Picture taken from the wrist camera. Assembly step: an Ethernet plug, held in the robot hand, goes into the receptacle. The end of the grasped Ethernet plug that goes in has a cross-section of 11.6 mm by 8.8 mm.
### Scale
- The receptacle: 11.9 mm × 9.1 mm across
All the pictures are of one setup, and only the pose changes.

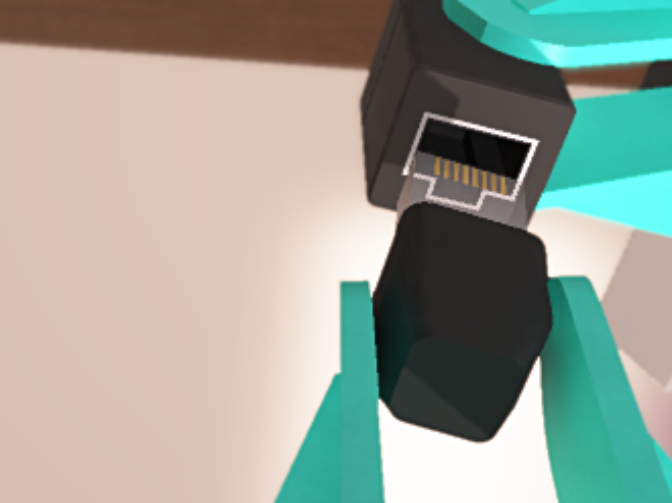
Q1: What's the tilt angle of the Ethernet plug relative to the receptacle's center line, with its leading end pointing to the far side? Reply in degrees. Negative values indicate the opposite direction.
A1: 2
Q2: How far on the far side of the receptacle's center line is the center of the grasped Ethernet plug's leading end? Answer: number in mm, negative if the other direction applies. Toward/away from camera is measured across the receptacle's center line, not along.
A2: 0.3
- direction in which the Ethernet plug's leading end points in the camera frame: [0.08, -0.45, 0.89]

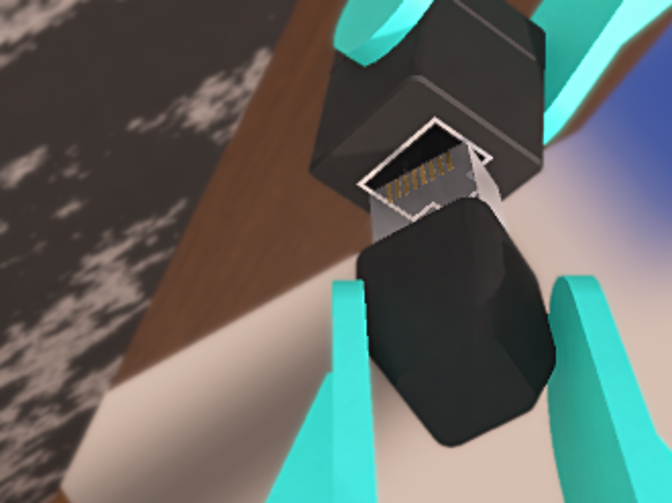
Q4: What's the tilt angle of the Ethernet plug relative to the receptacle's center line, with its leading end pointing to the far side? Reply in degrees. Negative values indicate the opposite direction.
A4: 13
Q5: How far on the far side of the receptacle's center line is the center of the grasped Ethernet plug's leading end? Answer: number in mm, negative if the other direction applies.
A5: 0.8
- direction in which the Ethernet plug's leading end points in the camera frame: [-0.04, -0.46, 0.89]

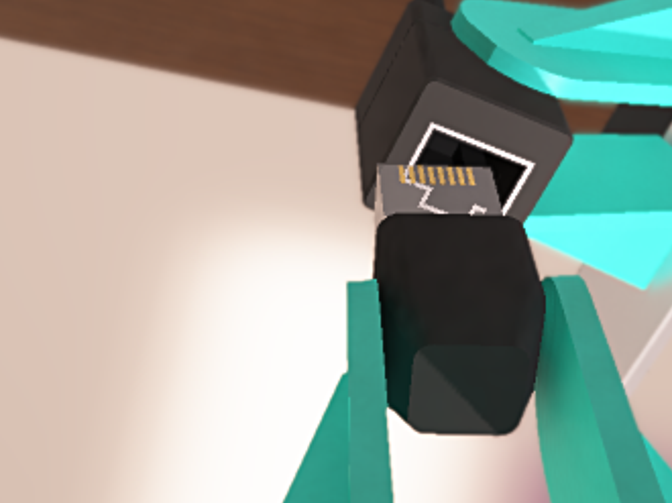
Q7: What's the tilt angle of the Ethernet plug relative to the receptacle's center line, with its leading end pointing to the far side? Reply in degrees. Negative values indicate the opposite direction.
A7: 0
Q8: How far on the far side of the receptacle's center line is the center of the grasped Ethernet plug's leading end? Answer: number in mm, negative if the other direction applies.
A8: -4.0
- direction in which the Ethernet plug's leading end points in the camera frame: [-0.04, -0.45, 0.89]

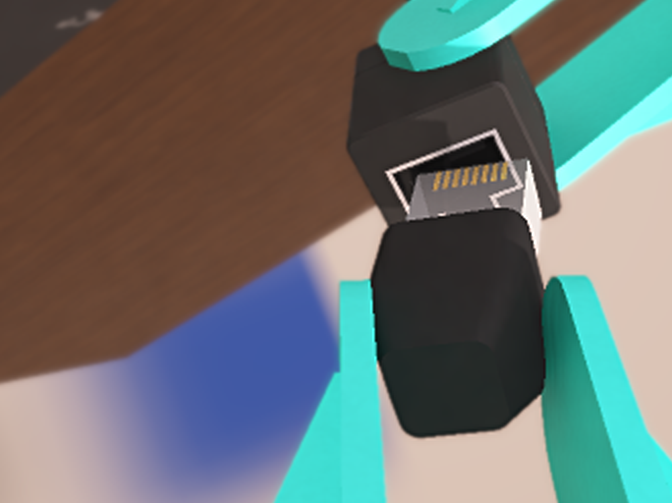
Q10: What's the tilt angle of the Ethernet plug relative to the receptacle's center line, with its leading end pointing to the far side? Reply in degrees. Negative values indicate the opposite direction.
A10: 1
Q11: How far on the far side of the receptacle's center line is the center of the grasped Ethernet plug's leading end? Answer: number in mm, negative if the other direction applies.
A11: -1.7
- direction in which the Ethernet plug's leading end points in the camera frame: [0.17, -0.45, 0.88]
